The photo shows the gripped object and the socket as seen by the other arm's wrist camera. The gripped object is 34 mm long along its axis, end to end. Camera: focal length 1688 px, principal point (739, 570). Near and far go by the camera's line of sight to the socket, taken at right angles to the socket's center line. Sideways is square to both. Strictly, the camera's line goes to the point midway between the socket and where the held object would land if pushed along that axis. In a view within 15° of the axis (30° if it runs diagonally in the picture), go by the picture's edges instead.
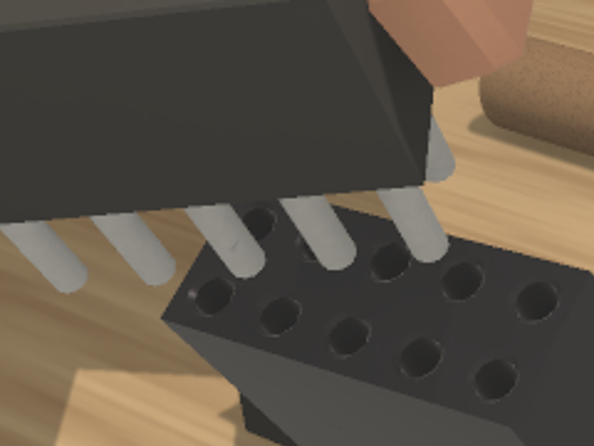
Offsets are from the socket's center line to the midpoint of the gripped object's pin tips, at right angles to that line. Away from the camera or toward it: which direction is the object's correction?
Toward the camera.

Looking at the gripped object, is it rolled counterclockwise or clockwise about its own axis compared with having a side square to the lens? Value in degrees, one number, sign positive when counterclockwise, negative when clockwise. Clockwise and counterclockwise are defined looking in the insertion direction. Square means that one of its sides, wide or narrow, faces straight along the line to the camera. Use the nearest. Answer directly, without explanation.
-35.2

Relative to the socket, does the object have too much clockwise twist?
No.

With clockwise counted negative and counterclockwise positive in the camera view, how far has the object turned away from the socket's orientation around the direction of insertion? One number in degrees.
+24.7°

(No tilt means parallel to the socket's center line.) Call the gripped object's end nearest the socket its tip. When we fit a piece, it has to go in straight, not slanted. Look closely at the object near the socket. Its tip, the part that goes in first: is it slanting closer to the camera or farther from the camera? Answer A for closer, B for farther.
B

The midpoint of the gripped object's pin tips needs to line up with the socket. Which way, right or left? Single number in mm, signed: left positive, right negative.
-3.1

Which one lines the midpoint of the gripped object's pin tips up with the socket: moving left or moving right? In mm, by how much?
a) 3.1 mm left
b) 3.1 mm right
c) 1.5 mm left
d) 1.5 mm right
b

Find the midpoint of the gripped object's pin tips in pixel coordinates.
(253, 222)

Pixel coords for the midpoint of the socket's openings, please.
(367, 295)

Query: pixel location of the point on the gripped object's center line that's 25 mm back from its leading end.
(109, 19)

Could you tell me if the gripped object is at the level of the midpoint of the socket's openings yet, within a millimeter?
No

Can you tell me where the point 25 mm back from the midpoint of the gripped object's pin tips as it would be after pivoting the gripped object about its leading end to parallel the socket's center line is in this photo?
(71, 23)

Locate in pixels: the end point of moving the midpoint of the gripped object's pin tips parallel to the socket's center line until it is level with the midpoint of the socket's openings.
(311, 286)
